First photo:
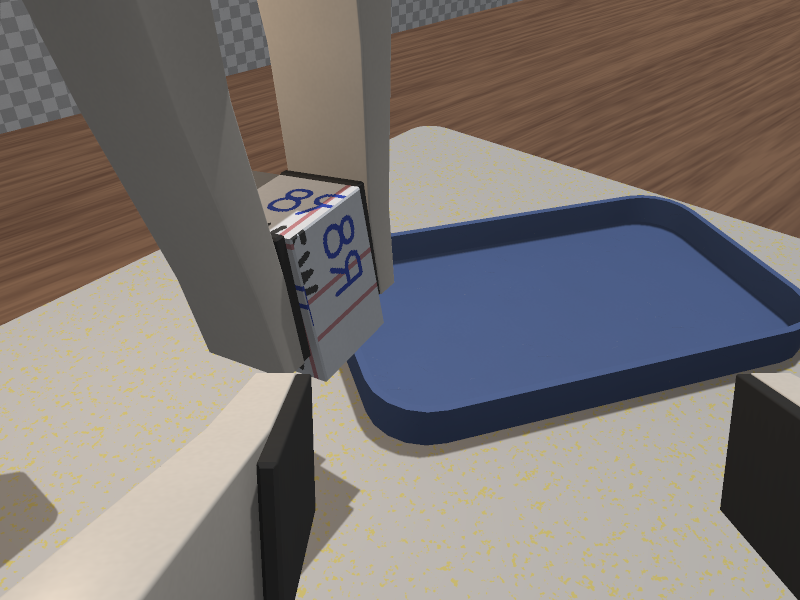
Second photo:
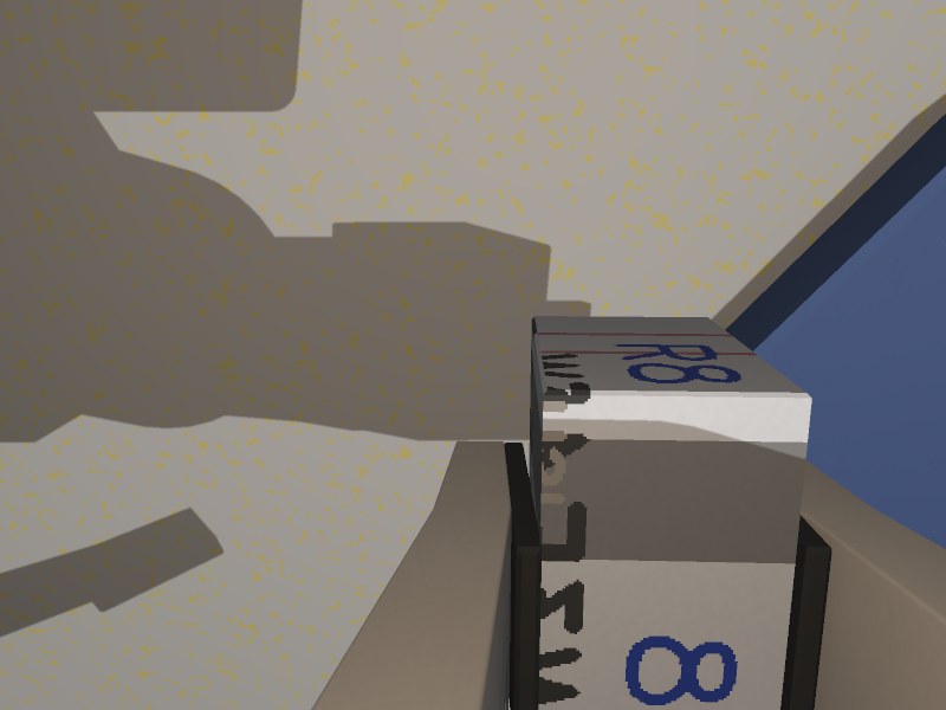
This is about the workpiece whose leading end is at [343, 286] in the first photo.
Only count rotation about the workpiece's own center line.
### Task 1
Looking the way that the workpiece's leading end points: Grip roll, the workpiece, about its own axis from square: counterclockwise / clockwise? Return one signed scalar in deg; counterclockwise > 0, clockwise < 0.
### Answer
-2
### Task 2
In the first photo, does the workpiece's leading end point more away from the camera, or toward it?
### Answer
Toward
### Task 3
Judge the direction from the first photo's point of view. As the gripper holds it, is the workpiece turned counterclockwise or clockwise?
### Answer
Counterclockwise
